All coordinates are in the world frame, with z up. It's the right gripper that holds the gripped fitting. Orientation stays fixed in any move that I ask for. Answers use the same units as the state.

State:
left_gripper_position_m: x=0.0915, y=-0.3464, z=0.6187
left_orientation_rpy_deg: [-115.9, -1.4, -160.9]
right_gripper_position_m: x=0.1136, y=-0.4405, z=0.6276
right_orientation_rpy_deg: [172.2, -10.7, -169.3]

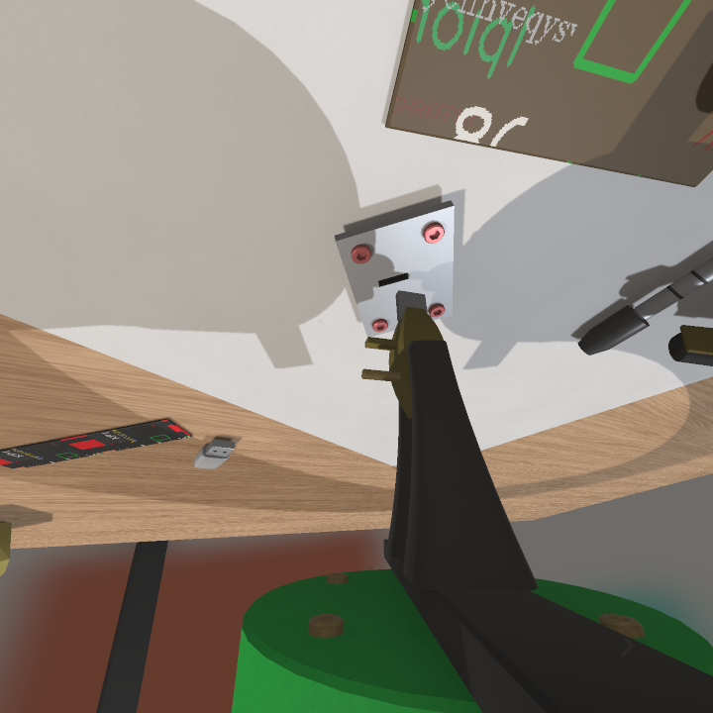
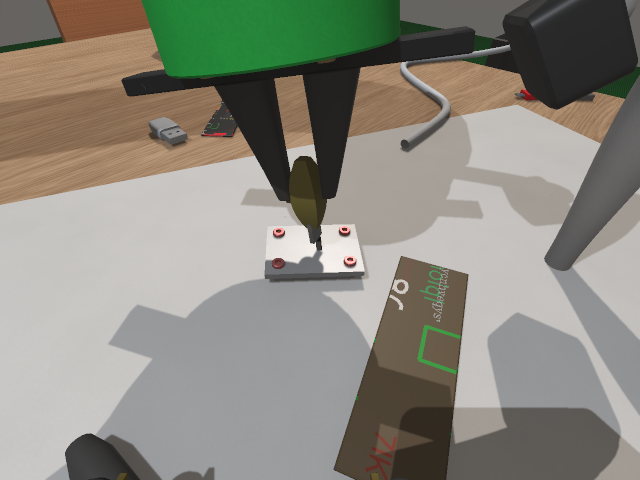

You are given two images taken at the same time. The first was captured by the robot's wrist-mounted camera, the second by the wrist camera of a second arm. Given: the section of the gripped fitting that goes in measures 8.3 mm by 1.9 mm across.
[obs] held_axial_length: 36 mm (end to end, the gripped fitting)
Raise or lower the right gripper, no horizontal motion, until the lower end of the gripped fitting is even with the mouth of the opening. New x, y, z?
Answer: x=0.1136, y=-0.4405, z=0.6215
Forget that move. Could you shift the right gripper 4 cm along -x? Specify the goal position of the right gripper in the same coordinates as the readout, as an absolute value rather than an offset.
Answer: x=0.0736, y=-0.4405, z=0.6276
